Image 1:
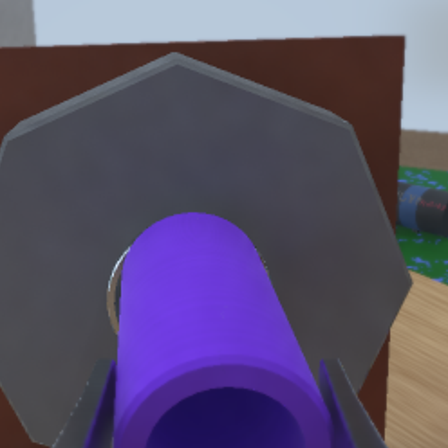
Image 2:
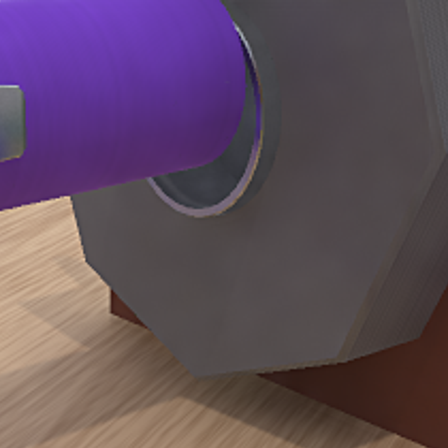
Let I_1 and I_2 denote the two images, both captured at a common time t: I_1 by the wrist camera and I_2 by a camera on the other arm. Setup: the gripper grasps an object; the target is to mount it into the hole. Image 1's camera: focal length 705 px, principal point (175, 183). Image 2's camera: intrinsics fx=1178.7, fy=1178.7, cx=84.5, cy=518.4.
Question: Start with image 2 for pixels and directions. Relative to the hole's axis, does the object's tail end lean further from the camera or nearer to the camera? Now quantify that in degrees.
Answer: Nearer, 1 degree
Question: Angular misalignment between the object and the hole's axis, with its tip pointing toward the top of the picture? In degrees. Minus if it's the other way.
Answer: 2
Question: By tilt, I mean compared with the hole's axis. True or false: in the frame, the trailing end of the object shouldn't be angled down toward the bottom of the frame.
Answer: True
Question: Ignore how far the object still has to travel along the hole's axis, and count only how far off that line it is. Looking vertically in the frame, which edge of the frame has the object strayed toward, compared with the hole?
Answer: The top edge
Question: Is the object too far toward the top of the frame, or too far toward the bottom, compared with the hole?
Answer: Too far toward the top
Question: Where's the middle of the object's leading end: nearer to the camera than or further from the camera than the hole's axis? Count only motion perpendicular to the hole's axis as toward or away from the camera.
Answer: Nearer
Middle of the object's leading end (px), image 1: (192, 279)
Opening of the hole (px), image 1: (190, 301)
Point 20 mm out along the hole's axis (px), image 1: (194, 333)
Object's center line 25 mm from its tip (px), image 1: (199, 320)
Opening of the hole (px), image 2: (189, 111)
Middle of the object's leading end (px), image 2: (184, 76)
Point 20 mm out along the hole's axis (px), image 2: (119, 122)
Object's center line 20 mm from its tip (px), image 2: (113, 88)
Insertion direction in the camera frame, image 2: [0.81, -0.29, 0.51]
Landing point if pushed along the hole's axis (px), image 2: (192, 75)
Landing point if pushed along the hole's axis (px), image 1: (191, 275)
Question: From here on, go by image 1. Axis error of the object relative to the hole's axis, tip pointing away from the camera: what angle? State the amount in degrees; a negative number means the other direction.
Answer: -1
